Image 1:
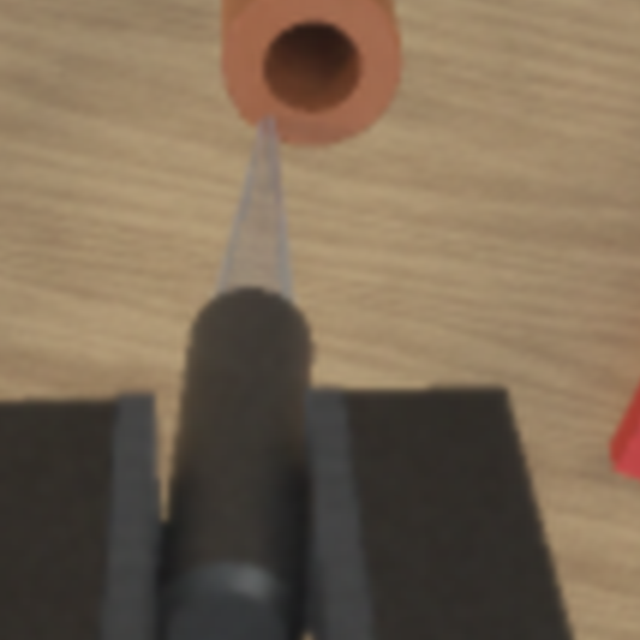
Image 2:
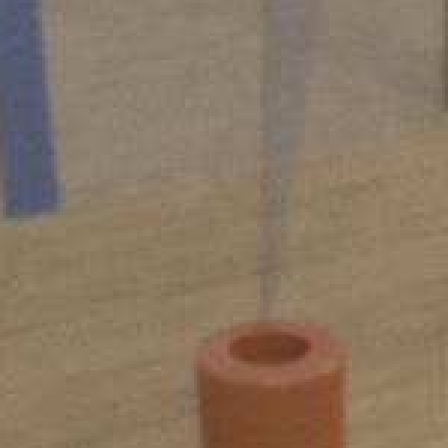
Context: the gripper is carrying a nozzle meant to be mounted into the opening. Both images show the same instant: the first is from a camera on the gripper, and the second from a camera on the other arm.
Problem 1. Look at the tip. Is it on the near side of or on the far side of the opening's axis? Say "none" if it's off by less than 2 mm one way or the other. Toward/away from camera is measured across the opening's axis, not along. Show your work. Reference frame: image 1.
Image 1: tip at (268, 123), opening at (312, 67)
Image 2: tip at (264, 320), opening at (269, 348)
Let g be the gap along the axis, d the offset away from image 1's camera, and s the offset to the right in image 1
s ≈ -3.9 mm
In image 1 it looks 4.3 mm out along the axis: 0.41 g + 0.91 d + 0.02 s = 4.3
In image 2 it looks 2.8 mm out along the axis: 0.9 g + 0.31 d - 0.29 s = 2.8
Solving: g = 0.2 mm, d = 4.7 mm
Answer: far side
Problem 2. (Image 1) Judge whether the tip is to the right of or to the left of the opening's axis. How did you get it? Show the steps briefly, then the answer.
Tip at (268, 123), opening at (312, 67)
Gap along the axis ≈ 0.2 mm
Pushed straight in, it lands at (268, 122)
Its miss has a component of 47.7 px left
Scale that way ≈ 12.1 px/mm
Offset = 47.7 / 12.1 = 3.9 mm
Answer: left
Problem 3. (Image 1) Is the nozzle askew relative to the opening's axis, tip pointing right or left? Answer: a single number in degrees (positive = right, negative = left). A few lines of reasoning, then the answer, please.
Tip at (268, 123)
50 mm back along its center line: (247, 379)
If it were straight, that would be at (280, 459)
The difference has a component of 27.5 px left
At about 15.5 px/mm, that's 27.5 / 15.5 = 1.8 mm
Its tail end leans asin(1.8 / 50) = 2° that way, so its tip points right
Answer: 2
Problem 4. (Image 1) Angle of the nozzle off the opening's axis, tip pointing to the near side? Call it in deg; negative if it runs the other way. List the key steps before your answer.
Tip at (268, 123)
50 mm back along its center line: (247, 379)
If it were straight, that would be at (280, 459)
The difference has a component of 78.4 px to the near side
At about 13.02 px/mm, that's 78.4 / 13.02 = 6.0 mm
Its tail end leans asin(6.0 / 50) = 7° that way, so its tip points to the far side
Answer: -7
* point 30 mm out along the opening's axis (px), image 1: (326, 243)
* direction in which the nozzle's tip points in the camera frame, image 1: [0.02, -0.45, 0.89]
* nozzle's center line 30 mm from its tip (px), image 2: (289, 26)
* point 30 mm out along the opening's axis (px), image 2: (258, 40)
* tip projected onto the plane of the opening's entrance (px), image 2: (264, 322)
